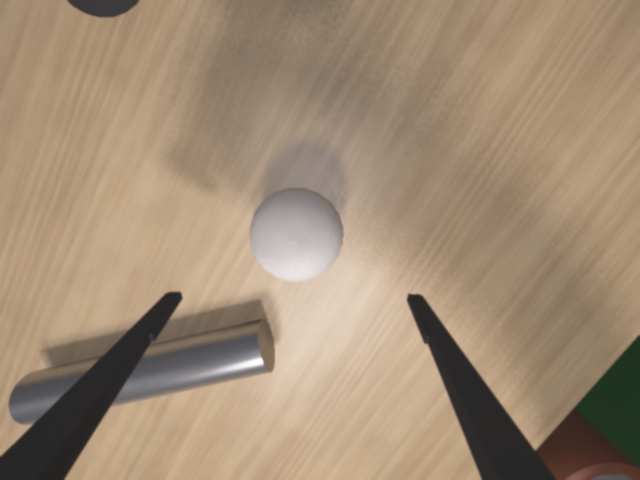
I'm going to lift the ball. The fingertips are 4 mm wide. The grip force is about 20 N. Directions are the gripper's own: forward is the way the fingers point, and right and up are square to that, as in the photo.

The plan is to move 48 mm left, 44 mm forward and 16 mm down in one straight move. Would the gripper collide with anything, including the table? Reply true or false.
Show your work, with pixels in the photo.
Path of the gripper's tip: (294, 295) to (220, 268)
Height above the table: 87 mm to 40 mm
After 56 mm, a finger hits the ball at (315, 270).
Answer: true

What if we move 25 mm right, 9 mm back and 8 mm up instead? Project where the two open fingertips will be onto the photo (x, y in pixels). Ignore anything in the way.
(232, 294) and (480, 296)

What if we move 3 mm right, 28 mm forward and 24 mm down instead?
(218, 297) and (393, 299)
